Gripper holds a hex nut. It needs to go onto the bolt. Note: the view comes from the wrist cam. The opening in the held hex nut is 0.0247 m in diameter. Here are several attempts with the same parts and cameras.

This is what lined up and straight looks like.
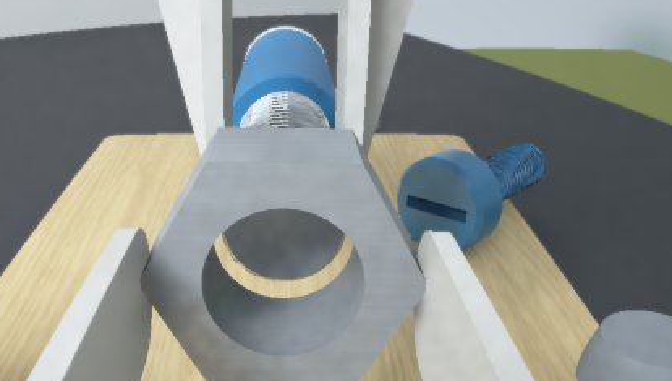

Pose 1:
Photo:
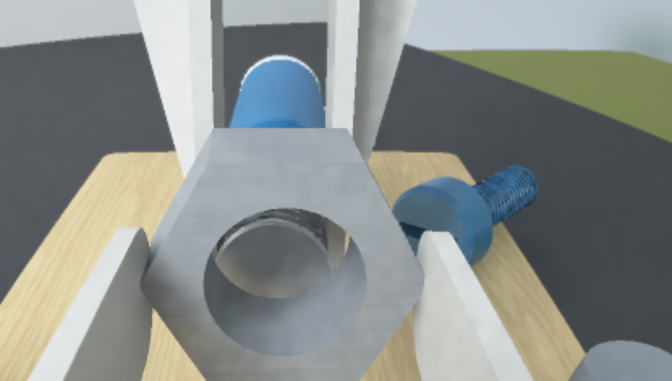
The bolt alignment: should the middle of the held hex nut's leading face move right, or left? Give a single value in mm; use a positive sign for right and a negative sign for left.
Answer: -0.9
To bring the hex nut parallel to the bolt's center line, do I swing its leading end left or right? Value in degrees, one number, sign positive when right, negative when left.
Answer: 3.1

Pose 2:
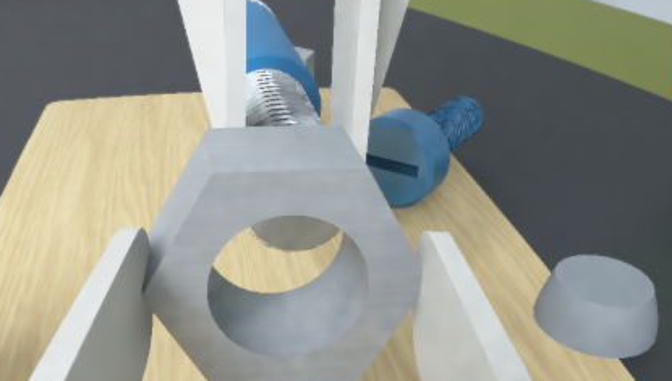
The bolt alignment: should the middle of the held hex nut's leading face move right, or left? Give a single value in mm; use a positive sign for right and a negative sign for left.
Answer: 5.9
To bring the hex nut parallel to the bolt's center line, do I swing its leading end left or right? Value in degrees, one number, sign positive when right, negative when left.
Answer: 0.1
